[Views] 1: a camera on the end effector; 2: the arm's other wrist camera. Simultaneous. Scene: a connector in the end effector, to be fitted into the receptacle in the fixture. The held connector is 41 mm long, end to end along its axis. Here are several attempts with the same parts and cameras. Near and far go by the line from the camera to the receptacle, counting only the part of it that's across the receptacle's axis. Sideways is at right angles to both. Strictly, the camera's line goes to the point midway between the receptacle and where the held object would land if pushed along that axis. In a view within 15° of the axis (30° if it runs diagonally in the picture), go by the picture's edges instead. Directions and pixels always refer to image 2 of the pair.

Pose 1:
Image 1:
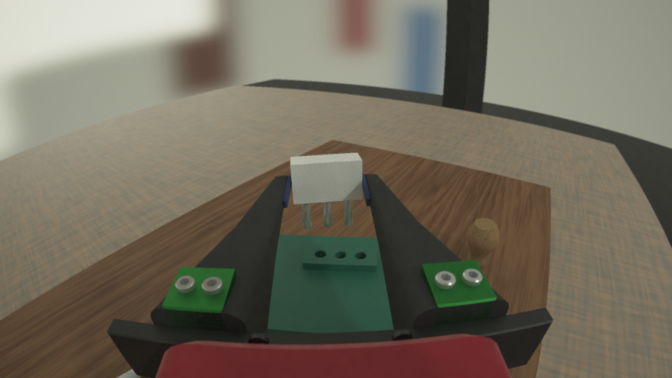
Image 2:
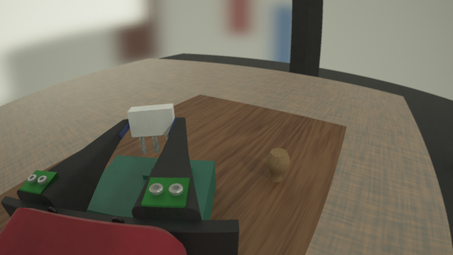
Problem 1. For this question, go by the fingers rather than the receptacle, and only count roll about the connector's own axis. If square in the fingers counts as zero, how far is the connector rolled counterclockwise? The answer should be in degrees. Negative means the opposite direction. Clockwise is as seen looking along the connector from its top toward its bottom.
5

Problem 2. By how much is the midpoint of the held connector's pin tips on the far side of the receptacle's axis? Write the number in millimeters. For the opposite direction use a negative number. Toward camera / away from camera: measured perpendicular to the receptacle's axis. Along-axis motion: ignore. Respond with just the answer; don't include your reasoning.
5.3
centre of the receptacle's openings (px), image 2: (167, 170)
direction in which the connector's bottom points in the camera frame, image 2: [0.03, 0.92, 0.40]

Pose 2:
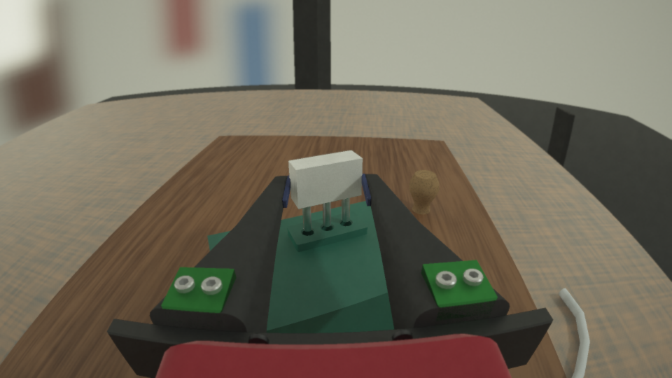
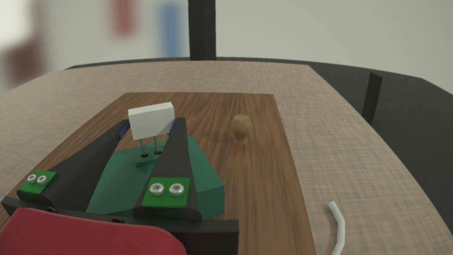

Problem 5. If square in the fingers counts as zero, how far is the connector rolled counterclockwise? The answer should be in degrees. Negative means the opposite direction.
22

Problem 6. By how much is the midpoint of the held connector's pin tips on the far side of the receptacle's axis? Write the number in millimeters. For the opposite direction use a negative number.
0.3
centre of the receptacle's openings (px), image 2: (157, 152)
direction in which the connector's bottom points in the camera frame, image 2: [0.01, 0.89, 0.46]

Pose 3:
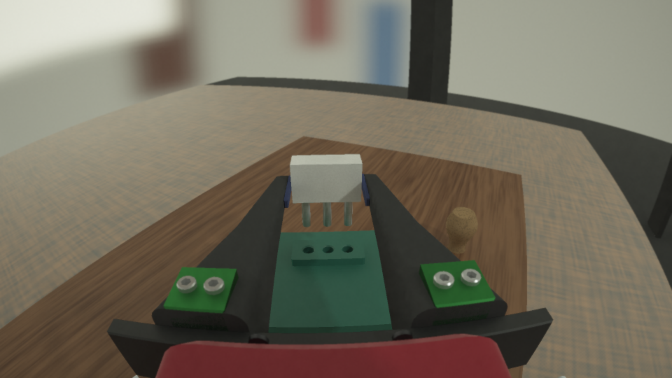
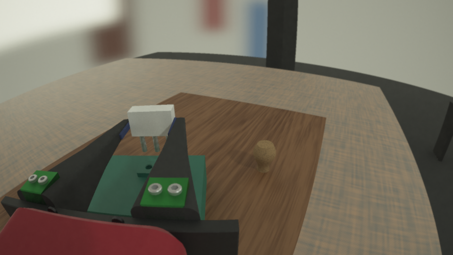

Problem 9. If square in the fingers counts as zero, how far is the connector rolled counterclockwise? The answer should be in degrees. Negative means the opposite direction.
0

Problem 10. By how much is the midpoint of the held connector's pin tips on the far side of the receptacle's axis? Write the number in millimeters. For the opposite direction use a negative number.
0.0
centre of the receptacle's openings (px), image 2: (160, 166)
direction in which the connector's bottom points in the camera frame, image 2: [0.01, 0.89, 0.46]

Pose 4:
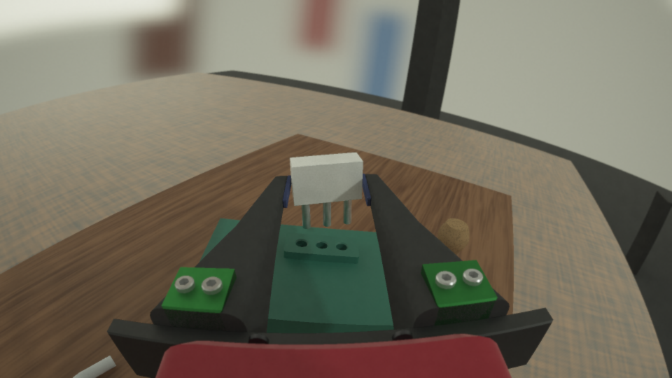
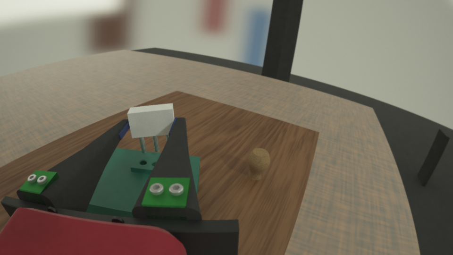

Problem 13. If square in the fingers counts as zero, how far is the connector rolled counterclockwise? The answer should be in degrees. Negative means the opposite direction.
9

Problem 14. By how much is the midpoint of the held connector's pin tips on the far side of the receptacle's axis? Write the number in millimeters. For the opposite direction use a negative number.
1.6
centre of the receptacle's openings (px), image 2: (155, 163)
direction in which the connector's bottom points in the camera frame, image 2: [0.01, 0.89, 0.46]
